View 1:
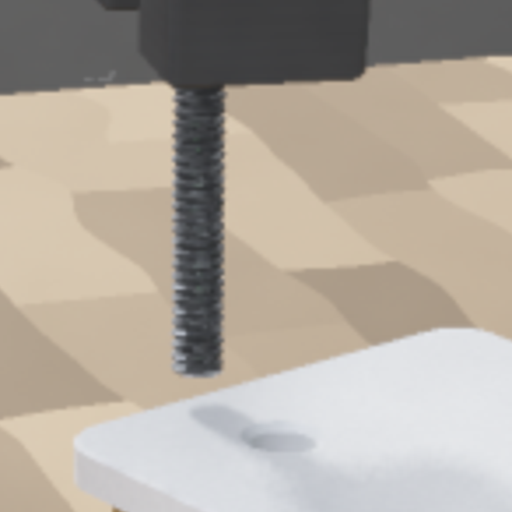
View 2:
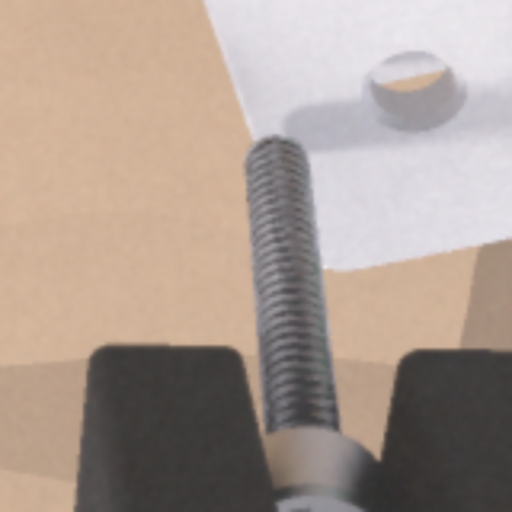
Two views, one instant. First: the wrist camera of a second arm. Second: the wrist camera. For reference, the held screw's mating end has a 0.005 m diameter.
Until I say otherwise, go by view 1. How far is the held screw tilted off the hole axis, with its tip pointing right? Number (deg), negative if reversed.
-1
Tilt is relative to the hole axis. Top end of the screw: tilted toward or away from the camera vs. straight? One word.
away
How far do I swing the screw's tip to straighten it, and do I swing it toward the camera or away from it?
2°, away from the camera
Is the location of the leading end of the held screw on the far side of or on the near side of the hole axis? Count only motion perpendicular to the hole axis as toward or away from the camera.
Far side
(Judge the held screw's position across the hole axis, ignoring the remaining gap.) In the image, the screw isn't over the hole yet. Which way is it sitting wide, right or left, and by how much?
Left, 7.9 mm
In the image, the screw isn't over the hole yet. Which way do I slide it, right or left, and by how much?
Right, 7.9 mm
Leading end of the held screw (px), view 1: (197, 370)
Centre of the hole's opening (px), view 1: (283, 436)
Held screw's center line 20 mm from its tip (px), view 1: (198, 155)
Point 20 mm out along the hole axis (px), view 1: (285, 222)
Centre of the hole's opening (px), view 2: (414, 91)
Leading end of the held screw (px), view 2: (276, 158)
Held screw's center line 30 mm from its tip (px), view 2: (305, 459)
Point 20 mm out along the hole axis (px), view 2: (458, 277)
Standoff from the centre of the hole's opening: 3.2 mm
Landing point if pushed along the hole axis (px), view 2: (272, 132)
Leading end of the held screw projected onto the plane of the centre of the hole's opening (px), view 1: (197, 403)
